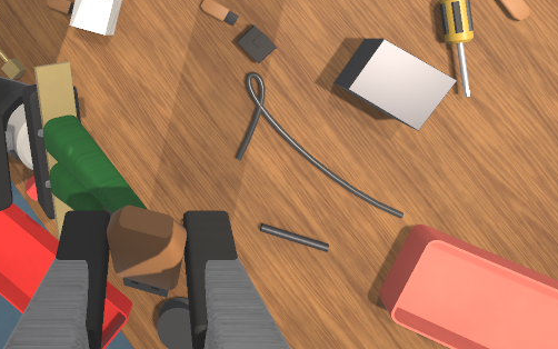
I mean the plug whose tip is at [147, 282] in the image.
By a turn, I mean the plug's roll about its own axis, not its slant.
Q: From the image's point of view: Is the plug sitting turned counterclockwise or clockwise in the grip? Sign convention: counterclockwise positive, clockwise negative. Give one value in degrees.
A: -15

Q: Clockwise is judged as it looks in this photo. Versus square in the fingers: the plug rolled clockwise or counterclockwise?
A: clockwise
